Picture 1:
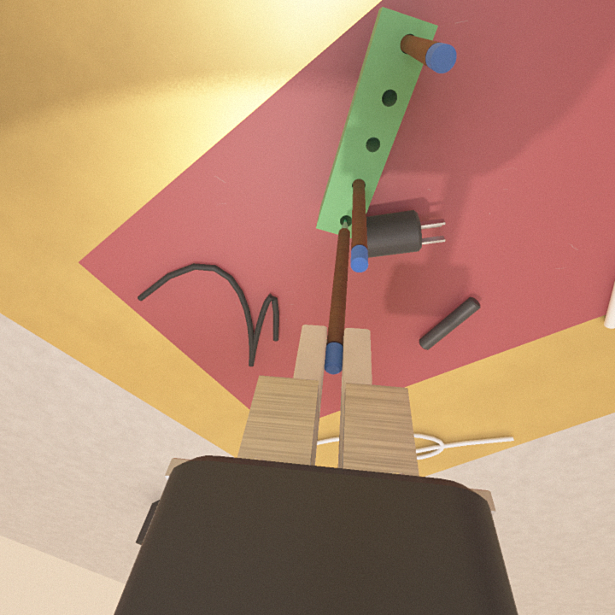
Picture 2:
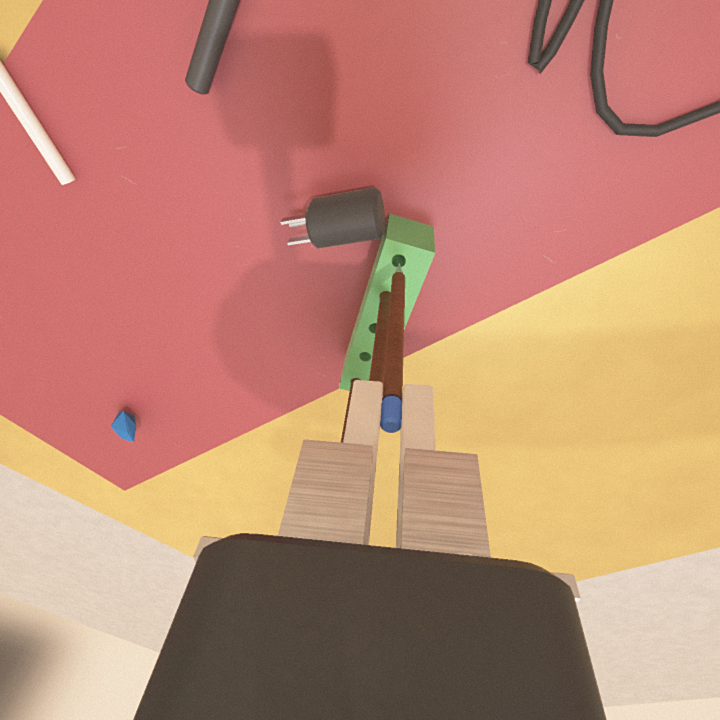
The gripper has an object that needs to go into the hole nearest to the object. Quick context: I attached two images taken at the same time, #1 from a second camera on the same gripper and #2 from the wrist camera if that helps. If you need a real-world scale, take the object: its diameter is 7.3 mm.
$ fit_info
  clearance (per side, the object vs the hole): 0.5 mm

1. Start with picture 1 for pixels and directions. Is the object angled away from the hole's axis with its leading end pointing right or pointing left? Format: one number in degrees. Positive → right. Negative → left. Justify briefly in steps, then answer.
Leading end at (345, 220)
50 mm back along its center line: (341, 262)
If it were straight, that would be at (343, 258)
The difference has a component of 1.1 px left
At about 1.83 px/mm, that's 1.1 / 1.83 = 0.6 mm
Its back end leans asin(0.6 / 50) = 1° that way, so its leading end points right
Answer: 1
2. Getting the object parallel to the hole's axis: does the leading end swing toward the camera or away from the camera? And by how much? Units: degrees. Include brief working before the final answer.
If it were straight, the object would be seen about 24° from end-on
It's seen about 27° from end-on
Its back end leans 27 - 24 = 3° away from the camera, so its leading end points toward the camera
Answer: Away, 3°
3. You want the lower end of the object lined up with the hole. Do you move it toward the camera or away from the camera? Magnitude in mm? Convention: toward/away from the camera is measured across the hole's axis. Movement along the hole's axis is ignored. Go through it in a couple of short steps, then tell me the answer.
Picture 1: leading end at (345, 220), hole at (346, 221)
Picture 2: leading end at (399, 264), hole at (398, 261)
Let g be the gap along the axis, d the offset away from picture 1's camera, and s the offset to the right in picture 1
s ≈ -0.5 mm
In picture 1 it looks -0.6 mm out along the axis: 0.41 g + 0.91 d = -0.6
In picture 2 it looks 1.7 mm out along the axis: 0.46 g - 0.89 d + 0.03 s = 1.7
Solving: g = 1.3 mm, d = -1.2 mm
Answer: Away, 1.2 mm
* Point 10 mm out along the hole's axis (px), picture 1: (345, 227)
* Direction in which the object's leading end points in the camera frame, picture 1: [0.12, -0.64, 0.76]
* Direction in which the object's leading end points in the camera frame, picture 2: [0.09, -0.60, 0.79]
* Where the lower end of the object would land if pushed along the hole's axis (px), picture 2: (399, 263)
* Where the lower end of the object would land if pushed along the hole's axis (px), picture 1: (345, 219)
